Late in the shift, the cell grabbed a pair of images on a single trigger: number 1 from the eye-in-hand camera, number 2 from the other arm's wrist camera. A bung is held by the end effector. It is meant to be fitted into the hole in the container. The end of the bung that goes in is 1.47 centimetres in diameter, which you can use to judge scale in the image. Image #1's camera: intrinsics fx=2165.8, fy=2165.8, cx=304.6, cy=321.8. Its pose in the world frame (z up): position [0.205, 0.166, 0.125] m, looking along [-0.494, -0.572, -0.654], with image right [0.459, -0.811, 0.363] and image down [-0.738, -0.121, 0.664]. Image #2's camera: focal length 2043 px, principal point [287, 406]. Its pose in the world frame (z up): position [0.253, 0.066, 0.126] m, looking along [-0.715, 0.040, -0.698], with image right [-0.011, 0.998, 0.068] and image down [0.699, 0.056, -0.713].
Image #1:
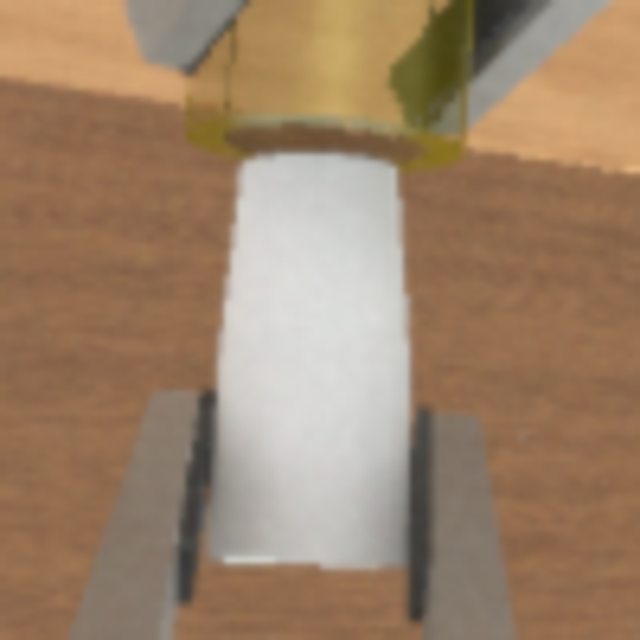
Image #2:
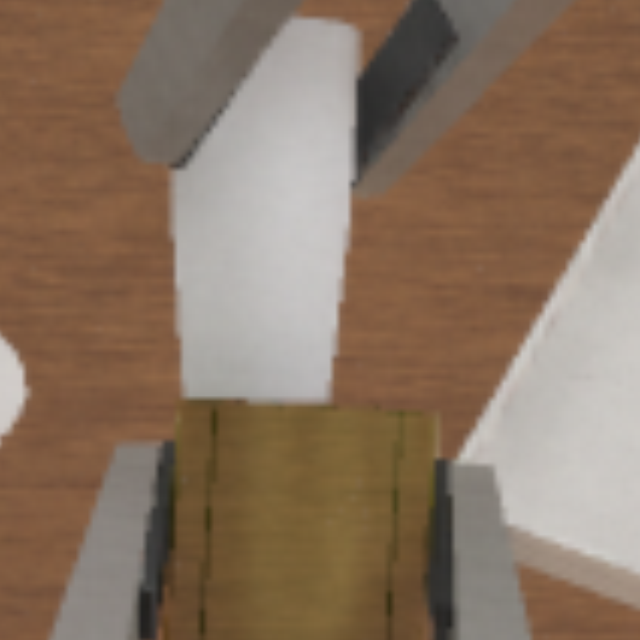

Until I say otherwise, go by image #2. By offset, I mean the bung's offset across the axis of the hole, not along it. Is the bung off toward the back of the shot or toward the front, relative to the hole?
Toward the back
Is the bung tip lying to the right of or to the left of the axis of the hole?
left
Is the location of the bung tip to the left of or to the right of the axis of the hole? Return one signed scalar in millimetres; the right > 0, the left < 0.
-4
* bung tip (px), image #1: [319, 169]
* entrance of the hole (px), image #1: [324, 145]
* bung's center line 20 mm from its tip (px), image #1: [312, 425]
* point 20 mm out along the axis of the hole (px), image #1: [305, 413]
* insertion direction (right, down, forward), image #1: [0.07, -0.99, 0.12]
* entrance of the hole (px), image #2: [308, 406]
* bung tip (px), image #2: [255, 399]
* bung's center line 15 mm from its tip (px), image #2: [260, 218]
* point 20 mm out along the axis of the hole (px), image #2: [322, 157]
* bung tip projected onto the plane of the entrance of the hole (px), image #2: [255, 404]
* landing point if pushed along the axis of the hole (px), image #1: [319, 163]
